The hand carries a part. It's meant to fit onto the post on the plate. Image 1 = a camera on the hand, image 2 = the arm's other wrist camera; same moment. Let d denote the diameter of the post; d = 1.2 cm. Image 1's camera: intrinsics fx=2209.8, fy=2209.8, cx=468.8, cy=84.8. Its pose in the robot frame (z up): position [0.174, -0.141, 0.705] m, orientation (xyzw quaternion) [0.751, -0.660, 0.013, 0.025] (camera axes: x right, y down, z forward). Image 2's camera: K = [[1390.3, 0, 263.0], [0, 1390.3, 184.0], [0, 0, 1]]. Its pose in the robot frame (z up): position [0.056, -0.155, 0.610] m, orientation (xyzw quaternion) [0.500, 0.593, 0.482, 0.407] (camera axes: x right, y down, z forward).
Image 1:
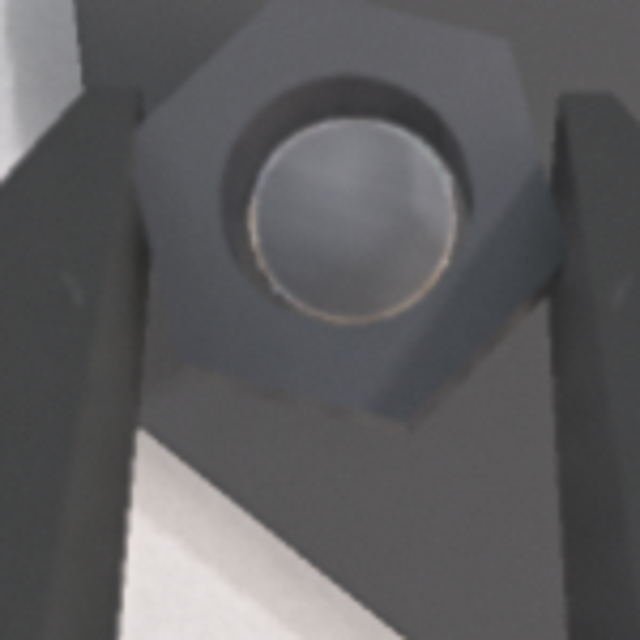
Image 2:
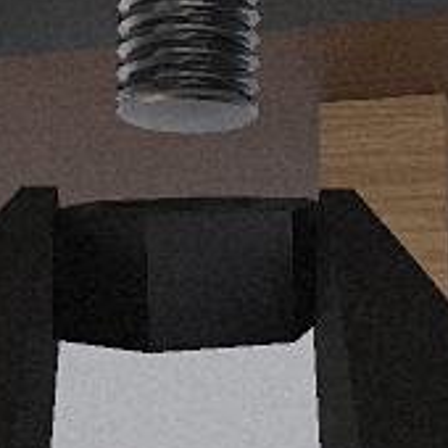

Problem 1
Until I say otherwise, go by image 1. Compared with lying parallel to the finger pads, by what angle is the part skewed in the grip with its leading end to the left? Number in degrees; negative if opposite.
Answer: -2
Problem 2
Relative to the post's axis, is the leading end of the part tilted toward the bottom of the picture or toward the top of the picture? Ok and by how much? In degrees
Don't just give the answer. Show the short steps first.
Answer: Leading end at (353, 232)
10 mm back along its center line: (346, 199)
If it were straight, that would be at (353, 250)
The difference has a component of 50.9 px toward the top of the picture
At about 20.75 px/mm, that's 50.9 / 20.75 = 2.5 mm
Its tail end leans asin(2.5 / 10) = 14° that way, so its leading end points toward the bottom of the picture
So: 14° down
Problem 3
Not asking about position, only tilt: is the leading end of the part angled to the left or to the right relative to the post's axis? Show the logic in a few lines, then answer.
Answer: Leading end at (353, 232)
10 mm back along its center line: (346, 199)
If it were straight, that would be at (353, 250)
The difference has a component of 6.9 px to the left
At about 20.81 px/mm, that's 6.9 / 20.81 = 0.3 mm
Its tail end leans asin(0.3 / 10) = 2° that way, so its leading end points to the right
So: Right
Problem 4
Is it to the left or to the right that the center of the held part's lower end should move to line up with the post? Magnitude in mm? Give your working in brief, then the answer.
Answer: Leading end at (353, 232), post at (353, 220)
Gap along the axis ≈ 7.2 mm
Pushed straight on, it lands at (353, 221)
Its miss has a component of 0.0 px to the right
Scale that way ≈ 17.94 px/mm
Offset = 0.0 / 17.94 = 0.0 mm
So: 0.0 mm
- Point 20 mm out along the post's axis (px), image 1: (353, 255)
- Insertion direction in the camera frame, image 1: [-0.05, -0.02, 1.00]
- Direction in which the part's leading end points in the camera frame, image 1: [-0.02, 0.23, 0.97]
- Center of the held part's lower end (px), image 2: (186, 203)
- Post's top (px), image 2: (187, 116)
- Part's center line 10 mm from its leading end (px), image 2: (189, 327)
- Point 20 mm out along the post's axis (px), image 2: (184, 365)
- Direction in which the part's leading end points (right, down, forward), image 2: [-0.02, -1.00, -0.04]
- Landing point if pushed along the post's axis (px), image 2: (187, 116)
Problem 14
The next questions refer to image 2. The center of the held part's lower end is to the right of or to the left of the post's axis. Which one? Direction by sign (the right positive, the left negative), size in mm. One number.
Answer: 0.0
